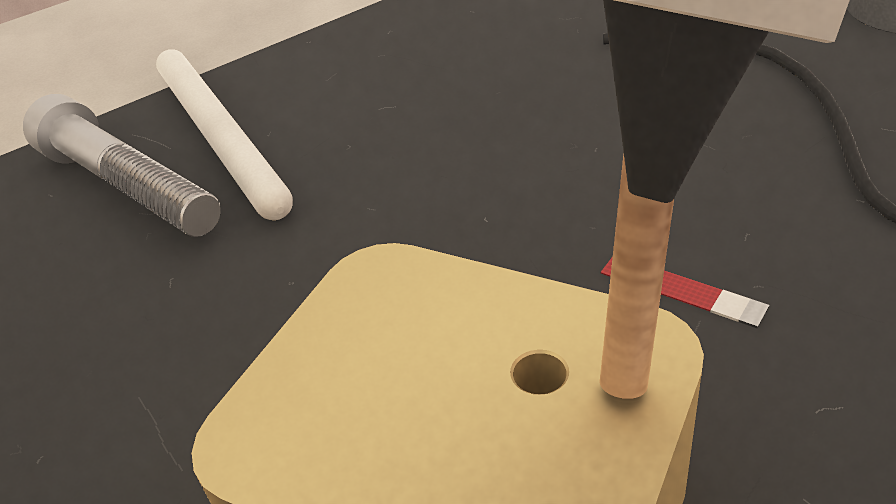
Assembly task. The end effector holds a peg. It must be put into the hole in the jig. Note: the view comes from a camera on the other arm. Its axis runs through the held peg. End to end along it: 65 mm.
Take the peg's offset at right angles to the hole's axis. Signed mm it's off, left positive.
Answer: -12 mm

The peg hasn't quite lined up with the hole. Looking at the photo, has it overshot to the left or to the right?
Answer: It has overshot to the right.

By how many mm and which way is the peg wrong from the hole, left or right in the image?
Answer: 12 mm right

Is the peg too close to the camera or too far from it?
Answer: Too close

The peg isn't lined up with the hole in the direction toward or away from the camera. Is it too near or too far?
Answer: Too near

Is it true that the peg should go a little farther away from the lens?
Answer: Yes

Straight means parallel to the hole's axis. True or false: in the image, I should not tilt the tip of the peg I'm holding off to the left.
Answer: True

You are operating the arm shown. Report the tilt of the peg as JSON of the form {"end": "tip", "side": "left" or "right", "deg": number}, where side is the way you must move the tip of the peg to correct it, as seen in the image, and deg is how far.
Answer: {"end": "tip", "side": "right", "deg": 5}

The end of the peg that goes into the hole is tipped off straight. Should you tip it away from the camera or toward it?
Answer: away

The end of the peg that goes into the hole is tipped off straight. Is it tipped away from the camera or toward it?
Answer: toward
